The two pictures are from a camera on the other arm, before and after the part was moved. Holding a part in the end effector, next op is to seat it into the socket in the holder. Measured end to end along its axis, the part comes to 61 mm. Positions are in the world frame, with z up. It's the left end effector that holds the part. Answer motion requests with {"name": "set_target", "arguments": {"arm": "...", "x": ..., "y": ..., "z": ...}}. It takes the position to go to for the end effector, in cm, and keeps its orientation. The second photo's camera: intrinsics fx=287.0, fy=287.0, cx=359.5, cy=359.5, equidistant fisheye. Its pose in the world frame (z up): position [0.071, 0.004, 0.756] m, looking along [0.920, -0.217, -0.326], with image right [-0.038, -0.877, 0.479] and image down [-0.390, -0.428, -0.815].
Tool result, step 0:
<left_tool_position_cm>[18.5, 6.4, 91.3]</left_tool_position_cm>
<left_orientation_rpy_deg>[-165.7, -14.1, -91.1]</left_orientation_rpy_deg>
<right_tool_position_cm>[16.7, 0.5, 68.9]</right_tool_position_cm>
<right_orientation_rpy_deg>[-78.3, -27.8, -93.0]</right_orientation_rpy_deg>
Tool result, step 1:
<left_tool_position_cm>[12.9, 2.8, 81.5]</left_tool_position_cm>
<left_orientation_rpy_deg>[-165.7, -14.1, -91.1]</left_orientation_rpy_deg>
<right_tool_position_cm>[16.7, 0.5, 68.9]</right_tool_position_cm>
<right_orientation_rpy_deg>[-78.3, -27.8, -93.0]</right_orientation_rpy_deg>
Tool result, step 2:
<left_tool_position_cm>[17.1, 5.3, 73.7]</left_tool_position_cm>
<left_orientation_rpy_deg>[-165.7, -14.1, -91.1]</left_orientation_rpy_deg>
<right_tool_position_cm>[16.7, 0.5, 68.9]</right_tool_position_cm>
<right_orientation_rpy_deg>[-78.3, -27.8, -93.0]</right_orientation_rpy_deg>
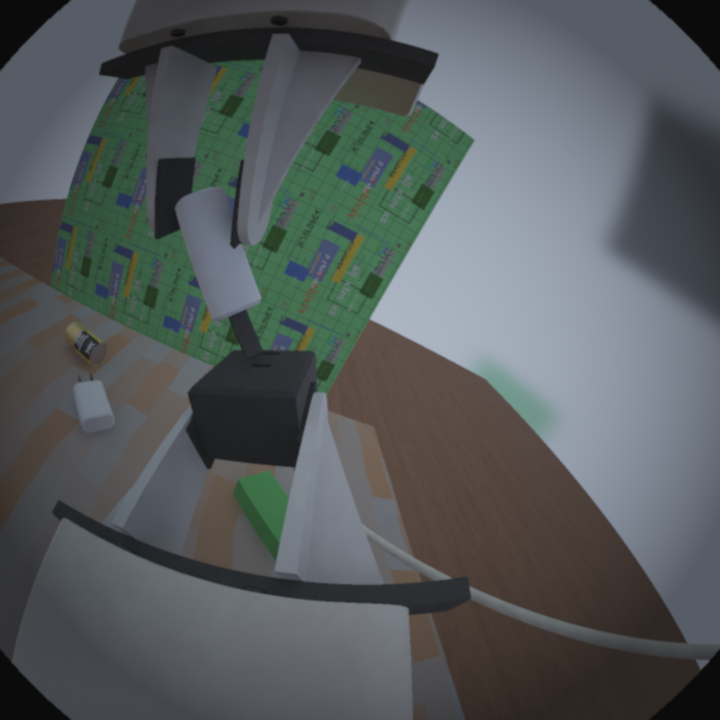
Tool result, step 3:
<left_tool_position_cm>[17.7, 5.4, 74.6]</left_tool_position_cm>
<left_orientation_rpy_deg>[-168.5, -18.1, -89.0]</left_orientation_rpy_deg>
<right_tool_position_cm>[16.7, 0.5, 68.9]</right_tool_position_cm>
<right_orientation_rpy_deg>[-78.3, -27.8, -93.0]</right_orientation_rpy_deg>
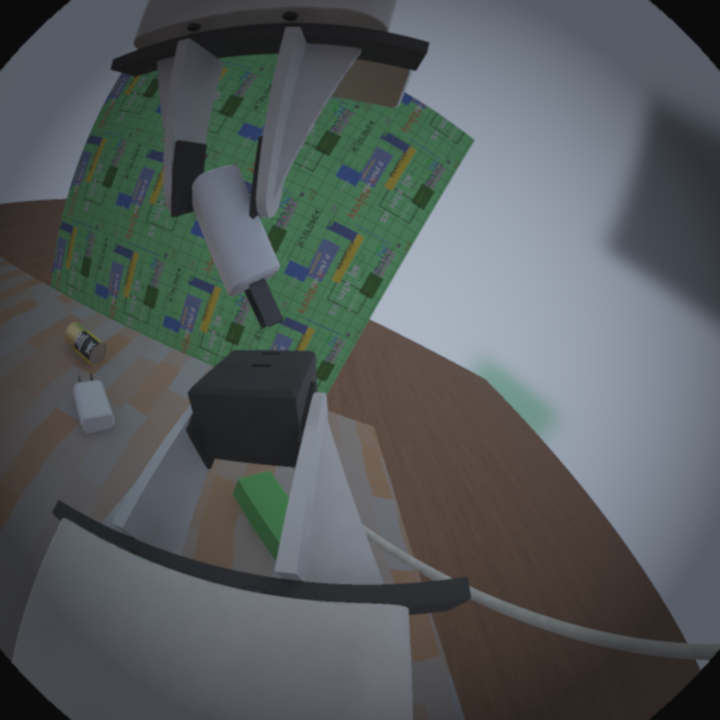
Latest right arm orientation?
[-78.3, -27.8, -93.0]

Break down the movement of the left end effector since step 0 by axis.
[-0.8, -1.0, -16.7]

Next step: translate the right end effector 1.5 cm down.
{"name": "set_target", "arguments": {"arm": "right", "x": 16.7, "y": 0.5, "z": 67.4}}
